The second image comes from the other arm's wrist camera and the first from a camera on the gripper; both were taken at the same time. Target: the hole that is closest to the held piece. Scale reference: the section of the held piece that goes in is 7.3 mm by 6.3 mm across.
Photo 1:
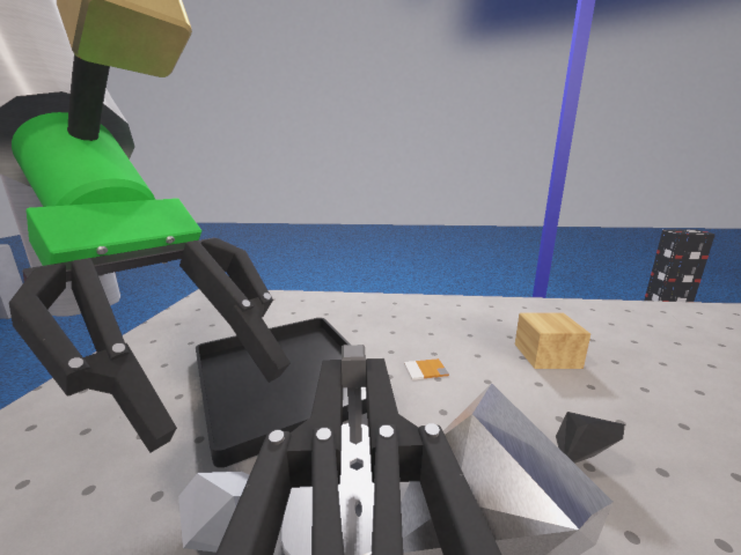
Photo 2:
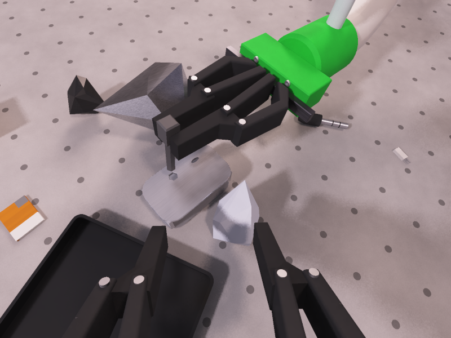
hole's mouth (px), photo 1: (356, 463)
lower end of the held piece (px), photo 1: (355, 439)
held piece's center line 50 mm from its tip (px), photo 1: (353, 357)
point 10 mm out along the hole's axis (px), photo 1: (356, 448)
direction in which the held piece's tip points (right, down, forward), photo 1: [0.00, 0.90, 0.43]
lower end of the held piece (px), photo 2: (170, 167)
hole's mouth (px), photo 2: (173, 176)
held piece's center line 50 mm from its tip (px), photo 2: (168, 125)
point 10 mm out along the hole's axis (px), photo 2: (171, 170)
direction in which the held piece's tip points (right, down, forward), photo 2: [-0.14, 0.52, 0.84]
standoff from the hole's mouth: 16 mm
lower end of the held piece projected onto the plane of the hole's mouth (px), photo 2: (173, 176)
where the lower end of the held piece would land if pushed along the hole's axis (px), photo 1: (356, 464)

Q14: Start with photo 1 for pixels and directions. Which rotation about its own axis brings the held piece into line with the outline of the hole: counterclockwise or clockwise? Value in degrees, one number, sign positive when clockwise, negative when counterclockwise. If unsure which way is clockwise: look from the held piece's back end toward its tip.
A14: -1

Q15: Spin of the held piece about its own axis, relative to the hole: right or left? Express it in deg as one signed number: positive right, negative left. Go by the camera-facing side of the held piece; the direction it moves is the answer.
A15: -1

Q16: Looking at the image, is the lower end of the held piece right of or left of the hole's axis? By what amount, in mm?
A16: 0 mm

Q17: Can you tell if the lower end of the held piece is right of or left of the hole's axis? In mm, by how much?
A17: 0 mm

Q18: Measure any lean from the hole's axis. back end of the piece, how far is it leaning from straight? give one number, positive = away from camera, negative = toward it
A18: -7°

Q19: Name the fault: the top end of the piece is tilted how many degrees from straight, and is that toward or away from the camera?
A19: 7 degrees toward the camera
